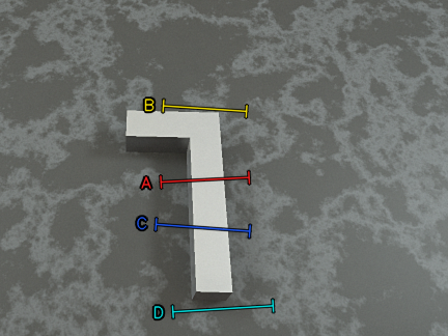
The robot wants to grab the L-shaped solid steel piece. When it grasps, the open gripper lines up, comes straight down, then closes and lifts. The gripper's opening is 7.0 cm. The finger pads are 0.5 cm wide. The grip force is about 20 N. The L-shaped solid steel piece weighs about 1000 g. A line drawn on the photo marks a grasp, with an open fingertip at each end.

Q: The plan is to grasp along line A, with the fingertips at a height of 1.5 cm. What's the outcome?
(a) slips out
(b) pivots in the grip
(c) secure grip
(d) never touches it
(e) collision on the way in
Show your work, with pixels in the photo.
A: Open fingertips: [160, 182] and [249, 177]
Way in: clear.
The fingers overlap it by 1.1 cm from their tips.
Width at the pads: 2.4 cm
Once gripped, the pads press on it about 5° from head-on.
Weight: about 1000 g
Center of mass: [192, 181], 1.0 cm horizontally from the middle of where it's gripped
The pads can hold that.
Answer: c
